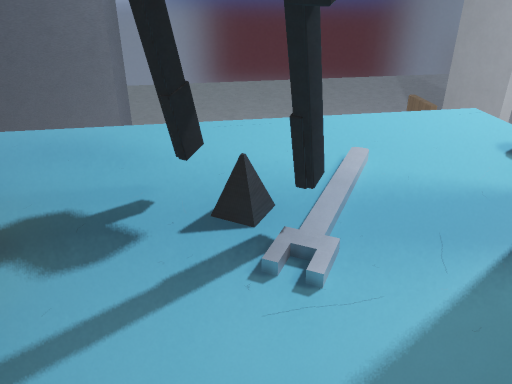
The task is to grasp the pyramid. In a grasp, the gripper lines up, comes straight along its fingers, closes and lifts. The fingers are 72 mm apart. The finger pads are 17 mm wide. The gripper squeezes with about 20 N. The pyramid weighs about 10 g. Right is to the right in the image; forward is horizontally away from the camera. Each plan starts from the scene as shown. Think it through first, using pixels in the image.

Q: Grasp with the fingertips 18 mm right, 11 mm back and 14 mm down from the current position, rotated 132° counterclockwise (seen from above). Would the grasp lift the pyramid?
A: Open fingertips: (262, 167) and (296, 224)
Their height above the table: 15 mm
Way in: clear.
The fingers overlap it by 1 mm from their tips.
They only catch its edge, so the first finger pushes it aside.
Answer: No.

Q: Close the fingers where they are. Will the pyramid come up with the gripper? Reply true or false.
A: Open fingertips: (196, 152) and (302, 176)
Their height above the table: 29 mm
Way in: clear.
The fingers overlap it by 9 mm from their tips.
Width at the pads: 8 mm
Once gripped, the pads press on it about 20° from head-on.
Weight: about 10 g
Center of mass: (243, 195)
The pads can hold that.
Answer: true

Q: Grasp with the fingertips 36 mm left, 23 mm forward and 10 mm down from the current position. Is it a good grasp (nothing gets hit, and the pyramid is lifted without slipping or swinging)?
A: Open fingertips: (148, 153) and (239, 175)
Their height above the table: 19 mm
Way in: a finger hits the pyramid at (240, 154).
Answer: No

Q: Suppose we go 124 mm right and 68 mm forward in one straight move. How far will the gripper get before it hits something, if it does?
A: Path of the gripper's tip: (245, 163) to (418, 127)
Height above the table: 29 mm to 29 mm
Nothing is in the way.
Answer: All the way

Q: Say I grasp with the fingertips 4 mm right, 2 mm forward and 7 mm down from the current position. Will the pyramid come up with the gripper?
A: Open fingertips: (202, 161) and (307, 186)
Their height above the table: 22 mm
Way in: clear.
The fingers overlap it by 17 mm from their tips.
Width at the pads: 14 mm
Once gripped, the pads press on it about 20° from head-on.
Weight: about 10 g
Center of mass: (243, 195)
The pads can hold that.
Answer: Yes

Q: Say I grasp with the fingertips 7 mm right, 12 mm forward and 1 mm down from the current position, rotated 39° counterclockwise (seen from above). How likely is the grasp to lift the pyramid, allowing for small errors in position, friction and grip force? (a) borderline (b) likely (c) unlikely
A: Open fingertips: (199, 160) and (314, 153)
Their height above the table: 28 mm
Way in: clear.
The fingers overlap it by 1 mm from their tips.
They only catch its edge, so the first finger pushes it aside.
Answer: c
